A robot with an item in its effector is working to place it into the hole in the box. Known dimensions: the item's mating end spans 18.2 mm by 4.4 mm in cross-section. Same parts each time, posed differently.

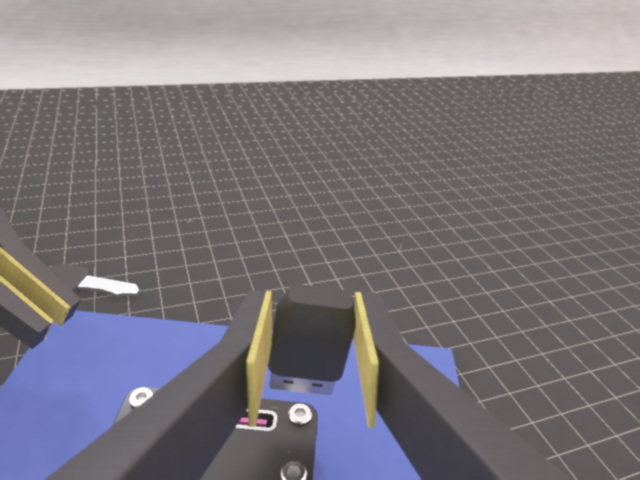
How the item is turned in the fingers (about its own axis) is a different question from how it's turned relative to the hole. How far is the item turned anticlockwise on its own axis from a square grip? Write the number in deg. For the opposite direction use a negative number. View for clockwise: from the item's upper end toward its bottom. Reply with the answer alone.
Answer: 0
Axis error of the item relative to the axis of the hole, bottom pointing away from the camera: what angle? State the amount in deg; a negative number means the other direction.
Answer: -3
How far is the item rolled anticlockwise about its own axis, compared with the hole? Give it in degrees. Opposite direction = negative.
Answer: +4

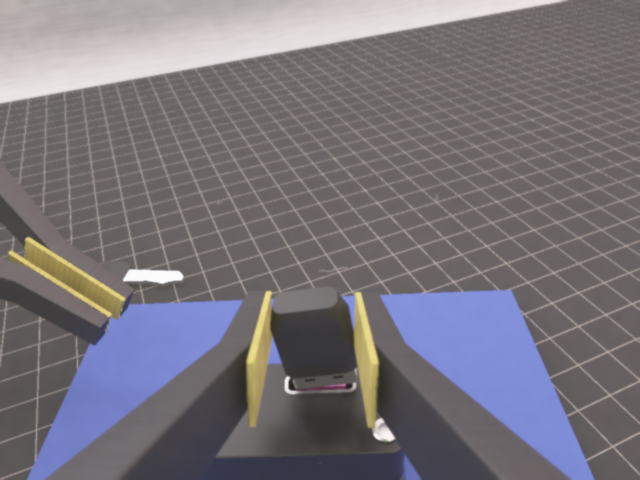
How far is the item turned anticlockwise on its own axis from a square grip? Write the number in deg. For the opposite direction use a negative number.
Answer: 0
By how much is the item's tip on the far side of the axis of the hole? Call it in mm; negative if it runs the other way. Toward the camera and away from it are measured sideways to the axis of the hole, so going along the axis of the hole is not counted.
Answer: -1
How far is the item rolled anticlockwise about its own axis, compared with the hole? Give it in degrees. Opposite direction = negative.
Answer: 0

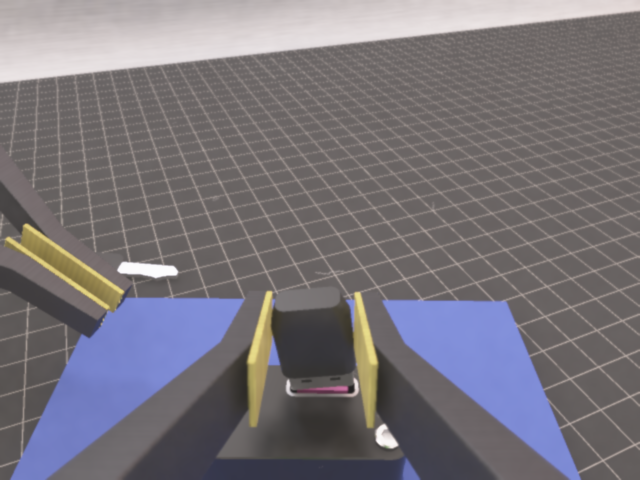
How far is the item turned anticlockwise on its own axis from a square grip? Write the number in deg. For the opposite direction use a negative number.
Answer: 0
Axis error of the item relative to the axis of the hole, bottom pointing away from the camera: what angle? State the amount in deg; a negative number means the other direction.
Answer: -1
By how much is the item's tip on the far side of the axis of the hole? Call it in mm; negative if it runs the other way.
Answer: 0
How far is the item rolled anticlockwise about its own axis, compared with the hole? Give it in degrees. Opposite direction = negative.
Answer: 0

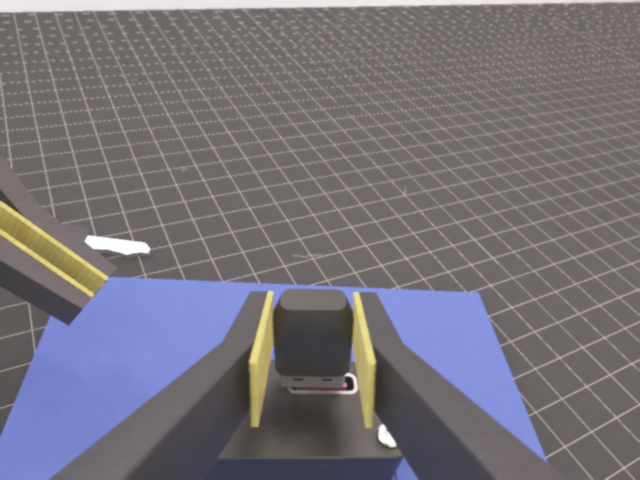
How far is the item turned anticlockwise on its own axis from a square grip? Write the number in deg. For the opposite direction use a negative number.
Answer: 0
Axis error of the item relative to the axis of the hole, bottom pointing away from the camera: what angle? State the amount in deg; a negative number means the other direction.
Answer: -3
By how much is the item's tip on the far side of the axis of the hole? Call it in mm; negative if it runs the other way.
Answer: -1
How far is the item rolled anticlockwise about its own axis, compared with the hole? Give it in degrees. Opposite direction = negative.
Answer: -4

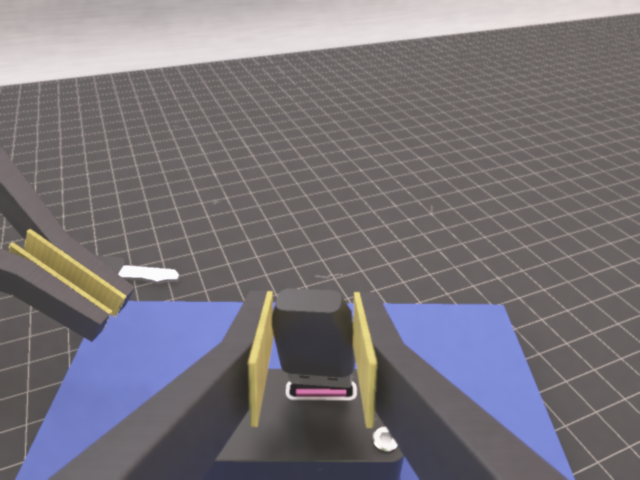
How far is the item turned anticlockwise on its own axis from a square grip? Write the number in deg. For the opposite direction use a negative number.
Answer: -9
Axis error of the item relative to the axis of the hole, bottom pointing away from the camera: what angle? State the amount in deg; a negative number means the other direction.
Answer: +2
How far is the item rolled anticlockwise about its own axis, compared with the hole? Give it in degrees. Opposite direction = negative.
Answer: -9
